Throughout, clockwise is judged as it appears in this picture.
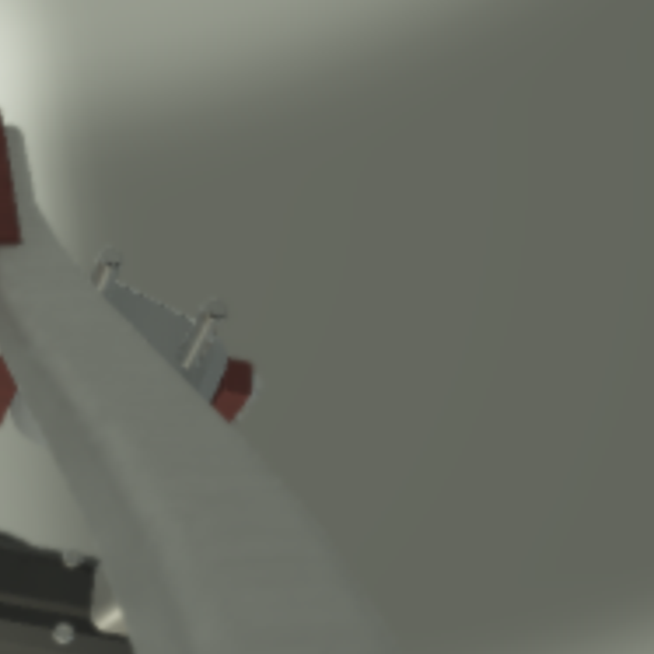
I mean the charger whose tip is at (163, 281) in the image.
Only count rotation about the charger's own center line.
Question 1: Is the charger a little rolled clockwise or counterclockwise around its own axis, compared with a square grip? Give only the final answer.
clockwise
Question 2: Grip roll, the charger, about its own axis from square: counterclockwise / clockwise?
clockwise
